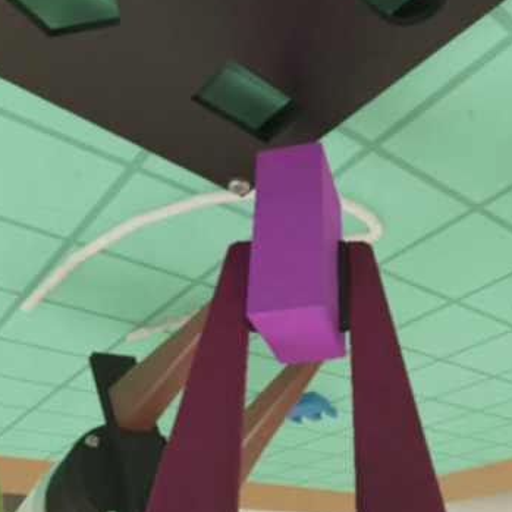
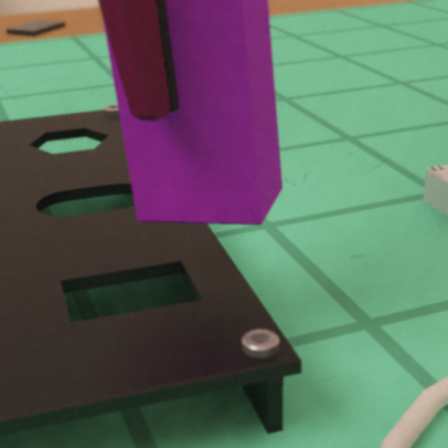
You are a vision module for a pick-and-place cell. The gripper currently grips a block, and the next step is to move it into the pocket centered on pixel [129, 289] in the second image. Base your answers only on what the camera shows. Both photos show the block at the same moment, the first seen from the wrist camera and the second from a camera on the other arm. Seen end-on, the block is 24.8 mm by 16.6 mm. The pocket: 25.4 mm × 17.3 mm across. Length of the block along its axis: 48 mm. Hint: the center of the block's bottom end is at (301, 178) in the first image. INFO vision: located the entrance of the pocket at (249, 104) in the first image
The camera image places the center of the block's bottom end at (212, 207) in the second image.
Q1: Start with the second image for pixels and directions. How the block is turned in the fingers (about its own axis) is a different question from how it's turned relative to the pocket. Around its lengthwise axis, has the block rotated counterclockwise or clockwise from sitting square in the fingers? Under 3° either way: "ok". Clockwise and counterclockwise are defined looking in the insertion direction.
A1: Counterclockwise

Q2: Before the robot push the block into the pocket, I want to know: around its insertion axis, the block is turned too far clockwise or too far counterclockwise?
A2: Too far clockwise

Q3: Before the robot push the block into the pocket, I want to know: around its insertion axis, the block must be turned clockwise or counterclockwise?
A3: Counterclockwise

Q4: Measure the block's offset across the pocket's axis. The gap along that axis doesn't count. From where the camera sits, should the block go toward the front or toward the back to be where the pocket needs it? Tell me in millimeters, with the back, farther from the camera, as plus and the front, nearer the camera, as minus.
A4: -4 mm

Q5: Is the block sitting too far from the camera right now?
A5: Yes
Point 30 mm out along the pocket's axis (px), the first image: (247, 197)
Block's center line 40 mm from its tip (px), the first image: (300, 306)
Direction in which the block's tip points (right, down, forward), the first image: [-0.02, -0.84, 0.54]
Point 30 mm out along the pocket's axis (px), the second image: (115, 145)
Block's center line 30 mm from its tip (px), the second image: (192, 52)
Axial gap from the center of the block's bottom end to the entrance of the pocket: 15 mm
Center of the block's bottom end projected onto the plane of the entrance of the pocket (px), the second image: (214, 274)
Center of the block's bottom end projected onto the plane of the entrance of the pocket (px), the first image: (300, 135)

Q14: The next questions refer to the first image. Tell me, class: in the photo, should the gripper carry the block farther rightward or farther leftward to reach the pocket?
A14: It should carry it farther leftward.

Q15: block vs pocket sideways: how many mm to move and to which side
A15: 14 mm, left
